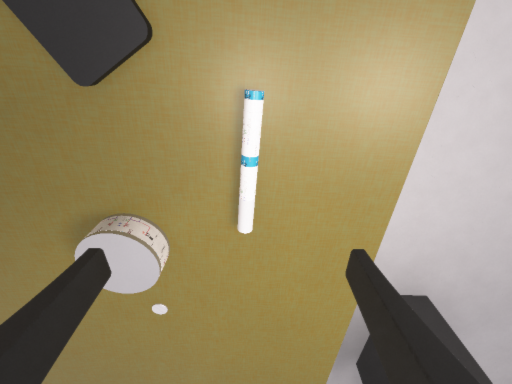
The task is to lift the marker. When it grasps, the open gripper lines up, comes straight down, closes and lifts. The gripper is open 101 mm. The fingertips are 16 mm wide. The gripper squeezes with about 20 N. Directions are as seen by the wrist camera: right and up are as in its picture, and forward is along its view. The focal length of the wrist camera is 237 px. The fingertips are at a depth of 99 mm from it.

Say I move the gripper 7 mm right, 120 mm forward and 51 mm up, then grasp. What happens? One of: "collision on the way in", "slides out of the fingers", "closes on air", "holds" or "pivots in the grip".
slides out of the fingers
